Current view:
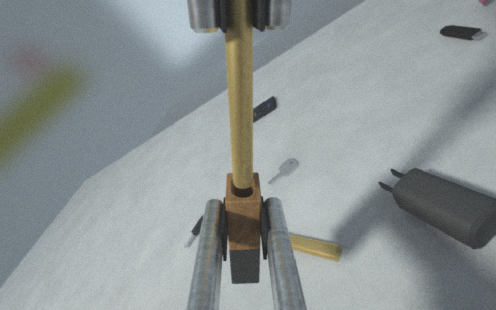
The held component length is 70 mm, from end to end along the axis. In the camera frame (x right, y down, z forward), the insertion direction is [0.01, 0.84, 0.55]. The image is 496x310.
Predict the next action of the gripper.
It's lined up and straight, so slide it straight in.
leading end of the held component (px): (243, 178)
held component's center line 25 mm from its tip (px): (241, 119)
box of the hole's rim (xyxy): [232, 175, 253, 196]
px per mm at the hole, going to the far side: 1.6
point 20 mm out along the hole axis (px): (241, 142)
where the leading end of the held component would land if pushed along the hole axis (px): (243, 186)
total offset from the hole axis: 0.0002 m
